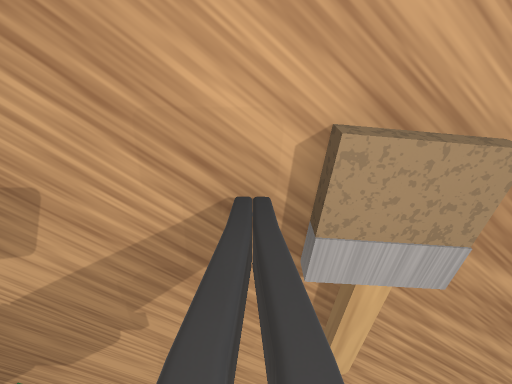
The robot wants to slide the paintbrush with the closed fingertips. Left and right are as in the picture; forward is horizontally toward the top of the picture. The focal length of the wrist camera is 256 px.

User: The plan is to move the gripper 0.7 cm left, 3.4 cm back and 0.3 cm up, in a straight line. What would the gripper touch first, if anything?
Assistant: Nothing
